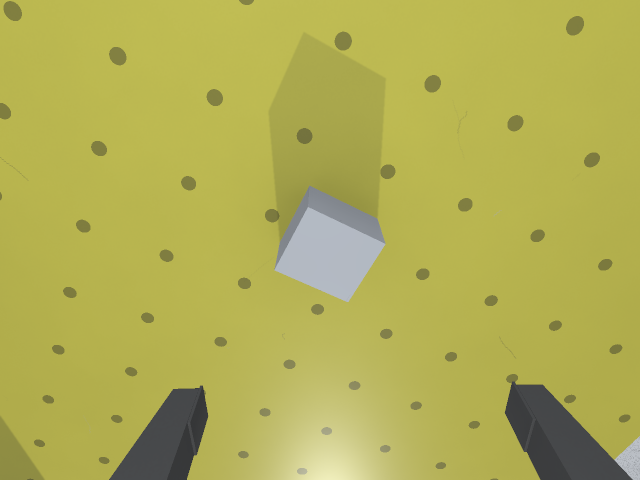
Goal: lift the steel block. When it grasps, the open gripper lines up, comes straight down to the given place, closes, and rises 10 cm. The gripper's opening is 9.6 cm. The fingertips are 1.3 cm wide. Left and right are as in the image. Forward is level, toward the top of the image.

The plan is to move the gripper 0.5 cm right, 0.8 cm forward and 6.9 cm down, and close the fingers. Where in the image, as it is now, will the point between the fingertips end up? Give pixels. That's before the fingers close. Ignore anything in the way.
(355, 270)

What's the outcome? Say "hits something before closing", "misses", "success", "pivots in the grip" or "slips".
slips

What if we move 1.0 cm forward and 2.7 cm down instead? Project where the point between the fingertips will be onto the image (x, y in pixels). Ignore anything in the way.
(351, 322)

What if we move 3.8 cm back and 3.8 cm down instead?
(346, 395)

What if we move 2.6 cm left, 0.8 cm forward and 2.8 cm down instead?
(282, 324)
